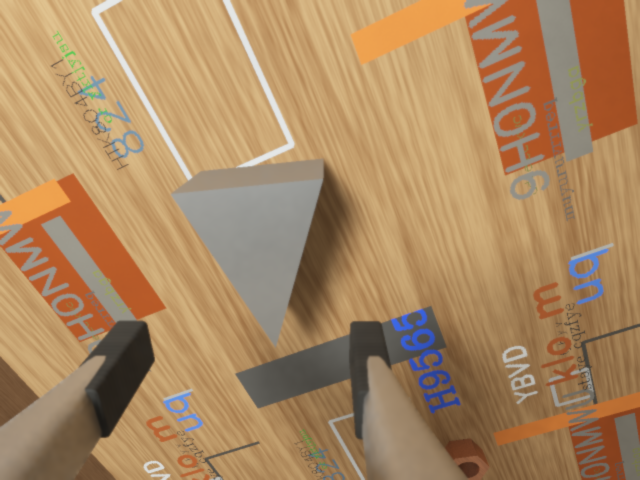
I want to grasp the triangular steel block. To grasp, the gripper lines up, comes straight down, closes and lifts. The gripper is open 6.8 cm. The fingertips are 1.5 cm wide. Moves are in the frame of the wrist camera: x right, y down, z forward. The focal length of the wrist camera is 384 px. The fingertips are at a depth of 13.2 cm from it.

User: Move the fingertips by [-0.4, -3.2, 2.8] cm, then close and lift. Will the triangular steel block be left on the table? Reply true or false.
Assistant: true

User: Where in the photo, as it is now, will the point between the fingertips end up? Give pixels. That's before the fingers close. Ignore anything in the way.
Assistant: [254, 247]
